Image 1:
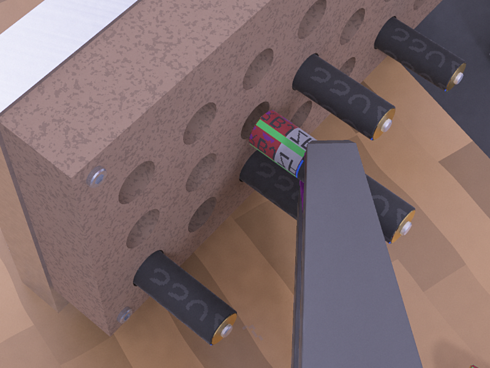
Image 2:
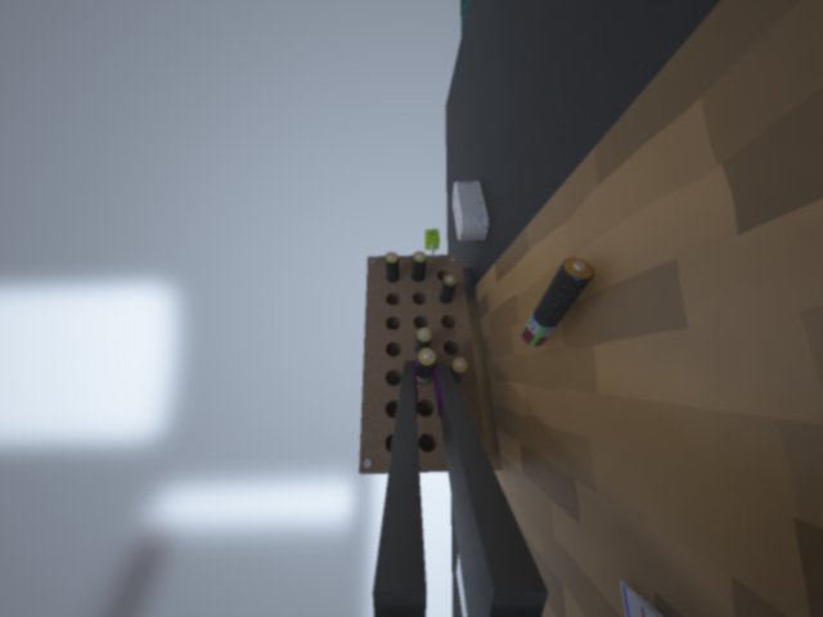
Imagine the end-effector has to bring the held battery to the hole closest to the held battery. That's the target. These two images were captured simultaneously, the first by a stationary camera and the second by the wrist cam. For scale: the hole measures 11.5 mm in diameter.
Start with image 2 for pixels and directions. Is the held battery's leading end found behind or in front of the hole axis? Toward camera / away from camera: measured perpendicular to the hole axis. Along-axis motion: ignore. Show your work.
Image 2: leading end at (422, 377), hole at (423, 377)
Image 1: leading end at (261, 126), hole at (255, 120)
Let g be the gap along the axis, d the offset away from image 2's camera, and s the offset to the right in image 2
s ≈ -0.8 mm
In image 2 it looks -0.6 mm out along the axis: 0.26 g + 0.96 d + 0.01 s = -0.6
In image 1 it looks 2.2 mm out along the axis: 0.94 g + 0.24 d + 0.25 s = 2.2
Solving: g = 2.9 mm, d = -1.4 mm
Final answer: in front

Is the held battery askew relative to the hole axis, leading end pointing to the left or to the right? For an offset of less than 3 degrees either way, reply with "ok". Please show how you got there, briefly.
Leading end at (422, 377)
30 mm back along its center line: (425, 364)
If it were straight, that would be at (425, 364)
The difference has a component of 0.1 px to the right
At about 1.71 px/mm, that's 0.1 / 1.71 = 0.1 mm
Its tail end leans asin(0.1 / 30) = 0° that way
Final answer: ok

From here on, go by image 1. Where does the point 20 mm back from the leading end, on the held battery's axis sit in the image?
(323, 170)

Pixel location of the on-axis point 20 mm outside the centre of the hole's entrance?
(317, 163)

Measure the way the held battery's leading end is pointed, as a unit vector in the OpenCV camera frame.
[-0.77, -0.56, 0.32]

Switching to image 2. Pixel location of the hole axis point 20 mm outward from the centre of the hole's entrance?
(425, 368)

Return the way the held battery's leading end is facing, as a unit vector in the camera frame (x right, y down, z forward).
[0.00, 0.45, 0.89]

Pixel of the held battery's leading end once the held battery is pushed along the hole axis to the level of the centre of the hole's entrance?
(422, 378)

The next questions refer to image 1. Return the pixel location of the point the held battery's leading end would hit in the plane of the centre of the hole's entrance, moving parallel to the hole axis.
(252, 120)
